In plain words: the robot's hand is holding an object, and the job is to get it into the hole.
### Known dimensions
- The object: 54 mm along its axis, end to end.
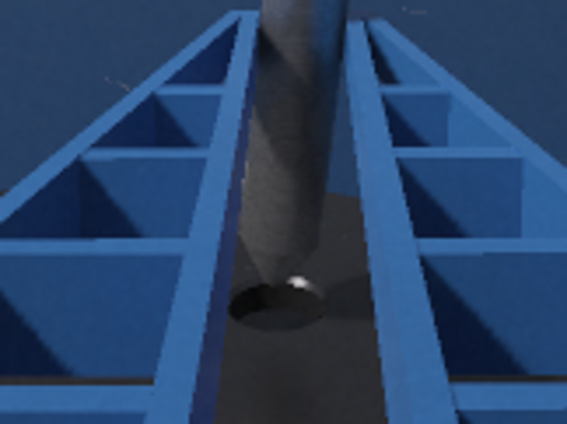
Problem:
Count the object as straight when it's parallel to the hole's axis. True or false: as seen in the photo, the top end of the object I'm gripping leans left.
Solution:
False
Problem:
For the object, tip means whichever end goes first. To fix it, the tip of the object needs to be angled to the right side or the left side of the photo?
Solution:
It needs to be angled to the right side.
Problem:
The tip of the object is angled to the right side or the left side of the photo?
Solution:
It is angled to the left side.
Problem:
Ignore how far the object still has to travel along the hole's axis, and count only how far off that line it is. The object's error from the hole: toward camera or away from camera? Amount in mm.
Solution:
Toward camera, 5 mm.
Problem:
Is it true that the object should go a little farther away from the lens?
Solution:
Yes
